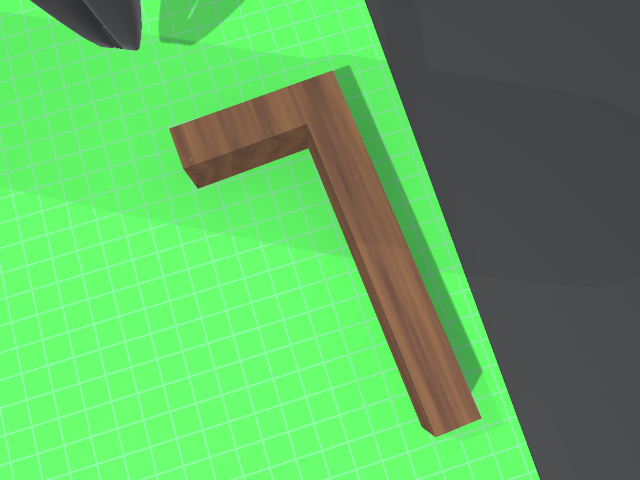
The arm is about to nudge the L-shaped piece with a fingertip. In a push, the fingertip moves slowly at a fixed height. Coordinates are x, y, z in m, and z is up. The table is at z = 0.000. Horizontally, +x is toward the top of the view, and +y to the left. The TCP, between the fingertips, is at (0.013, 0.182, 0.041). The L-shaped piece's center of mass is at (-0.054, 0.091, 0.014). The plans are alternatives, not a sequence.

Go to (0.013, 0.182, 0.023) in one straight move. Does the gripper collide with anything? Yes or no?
No

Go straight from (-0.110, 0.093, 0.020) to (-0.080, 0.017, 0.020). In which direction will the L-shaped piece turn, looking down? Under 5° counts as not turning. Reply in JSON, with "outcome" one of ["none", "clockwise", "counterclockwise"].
{"outcome": "counterclockwise"}

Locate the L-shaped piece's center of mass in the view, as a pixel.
(340, 218)

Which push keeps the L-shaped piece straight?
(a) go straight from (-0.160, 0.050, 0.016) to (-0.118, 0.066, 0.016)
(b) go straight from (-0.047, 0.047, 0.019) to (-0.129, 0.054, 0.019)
(a)

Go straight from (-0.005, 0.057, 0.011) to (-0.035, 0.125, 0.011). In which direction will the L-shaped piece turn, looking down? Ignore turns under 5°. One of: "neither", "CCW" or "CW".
CCW

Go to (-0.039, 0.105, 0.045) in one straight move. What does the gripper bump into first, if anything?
Nothing

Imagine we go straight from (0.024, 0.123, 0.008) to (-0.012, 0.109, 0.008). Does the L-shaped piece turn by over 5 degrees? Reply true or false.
false

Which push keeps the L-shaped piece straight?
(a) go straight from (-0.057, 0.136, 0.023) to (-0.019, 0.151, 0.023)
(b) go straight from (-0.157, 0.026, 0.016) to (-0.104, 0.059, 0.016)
(b)

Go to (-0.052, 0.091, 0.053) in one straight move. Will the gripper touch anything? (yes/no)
no

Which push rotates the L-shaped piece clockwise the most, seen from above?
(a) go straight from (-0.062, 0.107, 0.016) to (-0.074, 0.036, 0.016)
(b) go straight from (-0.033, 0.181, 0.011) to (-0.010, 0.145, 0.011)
(b)
